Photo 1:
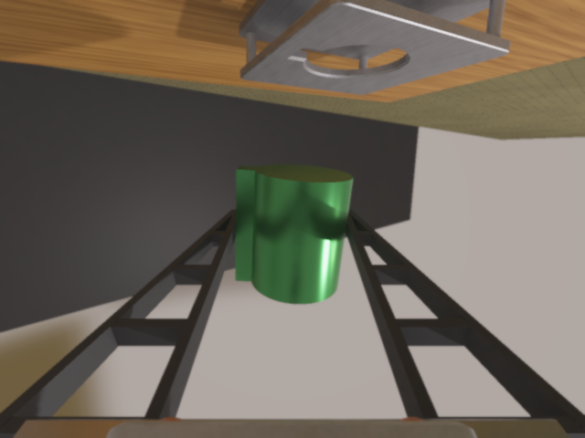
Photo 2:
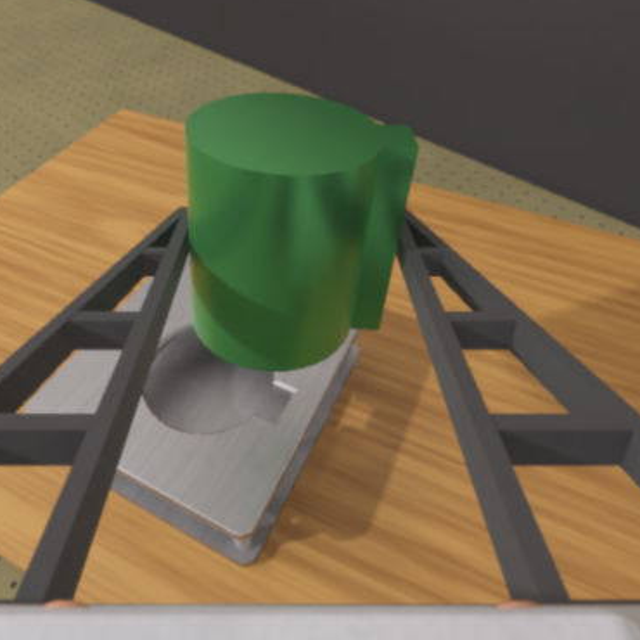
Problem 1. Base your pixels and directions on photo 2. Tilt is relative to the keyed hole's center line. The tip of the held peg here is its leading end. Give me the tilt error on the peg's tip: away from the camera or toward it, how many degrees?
Toward the camera, 6°
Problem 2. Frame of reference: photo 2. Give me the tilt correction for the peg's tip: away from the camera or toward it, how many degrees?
Away from the camera, 6°
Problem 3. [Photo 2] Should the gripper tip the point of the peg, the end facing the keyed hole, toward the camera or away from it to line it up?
Away from it
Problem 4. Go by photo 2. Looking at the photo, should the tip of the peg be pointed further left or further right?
It should be pointed further right.
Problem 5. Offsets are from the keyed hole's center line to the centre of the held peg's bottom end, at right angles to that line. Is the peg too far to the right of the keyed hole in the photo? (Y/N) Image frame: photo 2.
Y
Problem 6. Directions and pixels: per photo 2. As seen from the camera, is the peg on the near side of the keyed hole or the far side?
near
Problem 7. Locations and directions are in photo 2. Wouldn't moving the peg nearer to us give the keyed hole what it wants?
No
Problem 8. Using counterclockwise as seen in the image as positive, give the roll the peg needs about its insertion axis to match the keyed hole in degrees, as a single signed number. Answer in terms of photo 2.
-27
